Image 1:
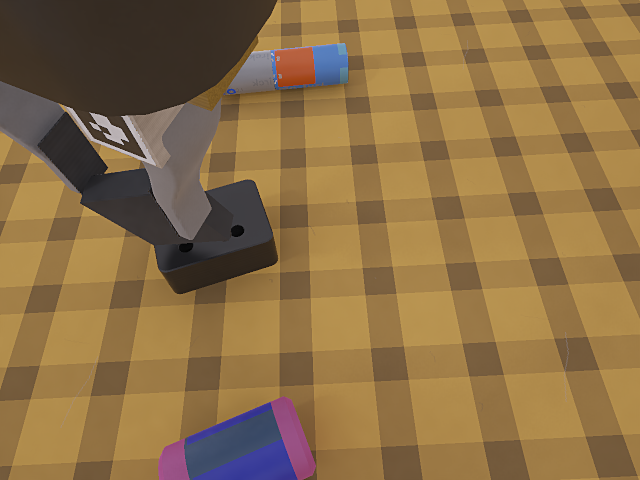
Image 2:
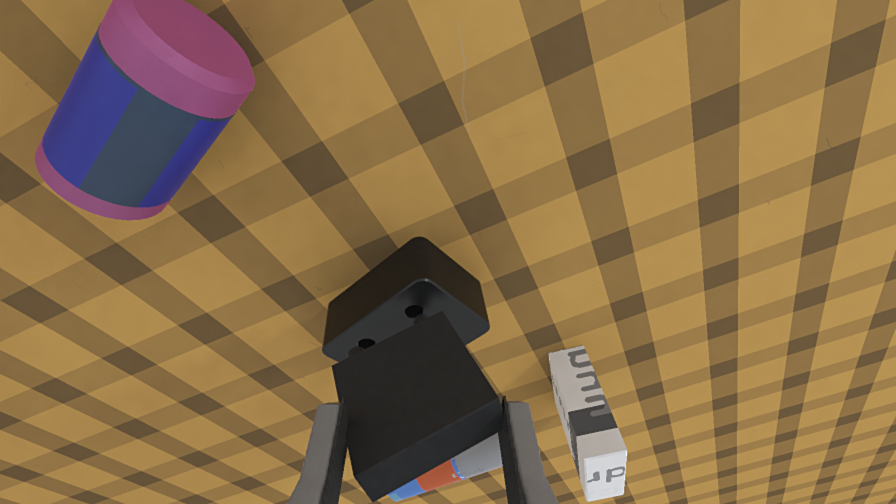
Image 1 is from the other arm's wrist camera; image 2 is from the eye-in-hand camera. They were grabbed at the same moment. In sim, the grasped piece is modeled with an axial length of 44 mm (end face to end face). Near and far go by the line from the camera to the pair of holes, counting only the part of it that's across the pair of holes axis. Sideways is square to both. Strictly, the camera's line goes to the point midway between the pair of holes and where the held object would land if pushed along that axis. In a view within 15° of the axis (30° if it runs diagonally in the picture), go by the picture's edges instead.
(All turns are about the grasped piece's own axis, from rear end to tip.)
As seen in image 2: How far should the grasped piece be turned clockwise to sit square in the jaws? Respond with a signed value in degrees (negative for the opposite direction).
+20
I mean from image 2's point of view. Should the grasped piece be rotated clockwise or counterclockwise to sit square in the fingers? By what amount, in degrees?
clockwise, 20°
